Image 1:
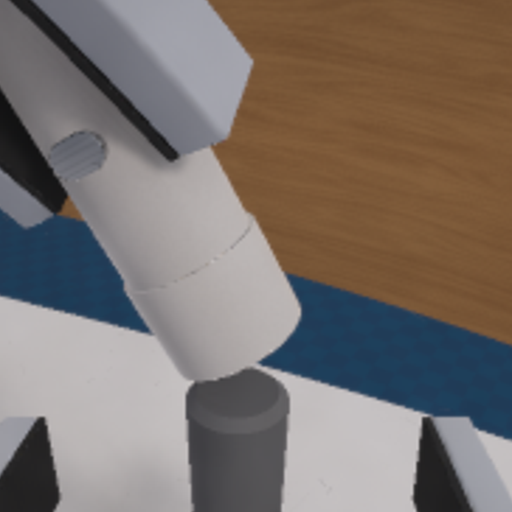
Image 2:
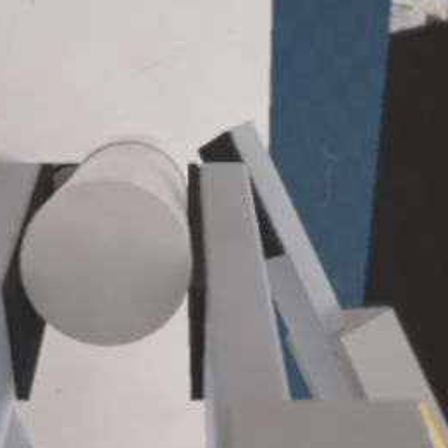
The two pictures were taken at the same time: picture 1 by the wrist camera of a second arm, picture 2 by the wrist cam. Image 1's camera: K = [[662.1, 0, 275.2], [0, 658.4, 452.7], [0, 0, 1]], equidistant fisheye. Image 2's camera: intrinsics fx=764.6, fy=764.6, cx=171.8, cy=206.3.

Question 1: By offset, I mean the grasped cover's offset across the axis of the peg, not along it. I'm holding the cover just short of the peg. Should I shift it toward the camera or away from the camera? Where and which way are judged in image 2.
I should shift it away from the camera.

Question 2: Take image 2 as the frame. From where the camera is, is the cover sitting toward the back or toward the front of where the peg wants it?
front

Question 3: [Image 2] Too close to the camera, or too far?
Too close.

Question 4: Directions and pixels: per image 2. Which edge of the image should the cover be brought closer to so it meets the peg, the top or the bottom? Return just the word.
bottom

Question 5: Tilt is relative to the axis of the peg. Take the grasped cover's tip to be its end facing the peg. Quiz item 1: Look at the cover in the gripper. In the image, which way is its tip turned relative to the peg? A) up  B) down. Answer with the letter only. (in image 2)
A

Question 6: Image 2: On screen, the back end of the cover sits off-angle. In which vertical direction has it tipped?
Down

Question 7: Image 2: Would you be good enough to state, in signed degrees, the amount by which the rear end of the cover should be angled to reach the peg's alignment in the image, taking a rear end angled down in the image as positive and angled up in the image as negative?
-9°

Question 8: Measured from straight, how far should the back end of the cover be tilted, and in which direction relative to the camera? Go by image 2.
27°, away from the camera
